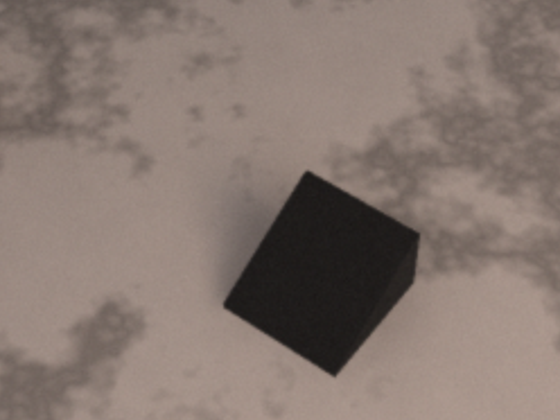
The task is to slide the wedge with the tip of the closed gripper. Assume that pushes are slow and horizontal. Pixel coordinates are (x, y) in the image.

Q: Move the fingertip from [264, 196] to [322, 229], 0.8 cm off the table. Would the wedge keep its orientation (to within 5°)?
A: No

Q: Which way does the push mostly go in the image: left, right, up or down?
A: right
